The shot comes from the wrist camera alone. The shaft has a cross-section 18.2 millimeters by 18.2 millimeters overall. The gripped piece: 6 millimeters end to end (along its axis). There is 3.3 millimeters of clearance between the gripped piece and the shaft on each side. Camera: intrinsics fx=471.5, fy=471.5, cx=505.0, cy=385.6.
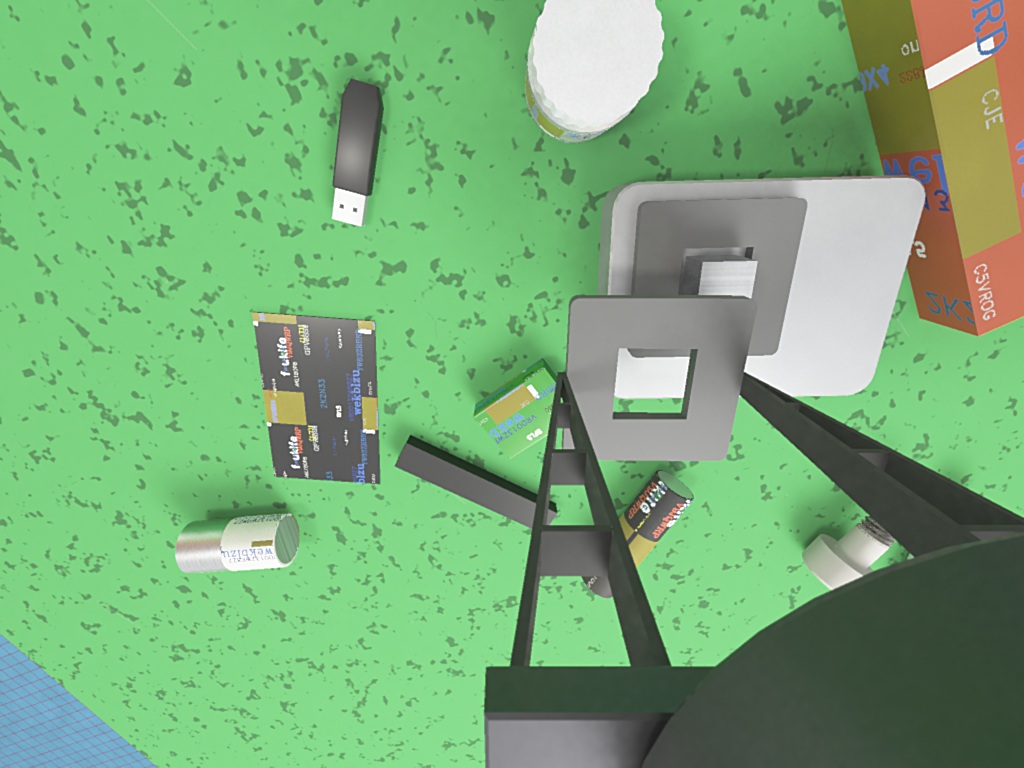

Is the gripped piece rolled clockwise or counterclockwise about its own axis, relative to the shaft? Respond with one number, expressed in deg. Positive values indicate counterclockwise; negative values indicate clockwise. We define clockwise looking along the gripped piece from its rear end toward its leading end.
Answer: -1

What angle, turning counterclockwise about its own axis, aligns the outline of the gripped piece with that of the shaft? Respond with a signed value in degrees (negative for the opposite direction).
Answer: 1

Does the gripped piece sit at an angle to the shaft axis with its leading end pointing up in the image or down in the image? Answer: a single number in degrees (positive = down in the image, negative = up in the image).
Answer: 0

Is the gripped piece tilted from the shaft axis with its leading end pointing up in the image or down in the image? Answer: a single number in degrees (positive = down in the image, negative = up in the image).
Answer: 0

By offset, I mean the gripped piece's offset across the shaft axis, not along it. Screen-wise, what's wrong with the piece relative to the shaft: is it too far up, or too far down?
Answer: It's too far down on the screen.

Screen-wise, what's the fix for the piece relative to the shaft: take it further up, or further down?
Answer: Take it further up on the screen.

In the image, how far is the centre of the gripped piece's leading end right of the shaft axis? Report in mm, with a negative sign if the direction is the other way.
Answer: -27.0

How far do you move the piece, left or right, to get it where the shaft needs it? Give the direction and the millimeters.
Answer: 27.0 mm right

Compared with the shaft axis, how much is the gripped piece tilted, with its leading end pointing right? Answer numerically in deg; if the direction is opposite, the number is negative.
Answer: 0

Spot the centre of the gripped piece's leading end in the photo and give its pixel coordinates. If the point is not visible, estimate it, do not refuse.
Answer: (649, 378)

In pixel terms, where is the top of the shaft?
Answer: (726, 288)

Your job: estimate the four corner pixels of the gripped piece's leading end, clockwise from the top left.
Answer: (569, 294), (750, 295), (719, 452), (561, 451)

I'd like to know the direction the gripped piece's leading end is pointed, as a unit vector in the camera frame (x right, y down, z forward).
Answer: [0.01, -0.38, 0.93]

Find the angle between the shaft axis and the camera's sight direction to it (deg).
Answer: 26

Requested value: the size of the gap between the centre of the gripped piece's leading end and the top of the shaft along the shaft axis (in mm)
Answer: 14.9

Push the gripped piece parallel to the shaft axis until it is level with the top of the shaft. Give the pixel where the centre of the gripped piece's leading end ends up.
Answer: (638, 363)
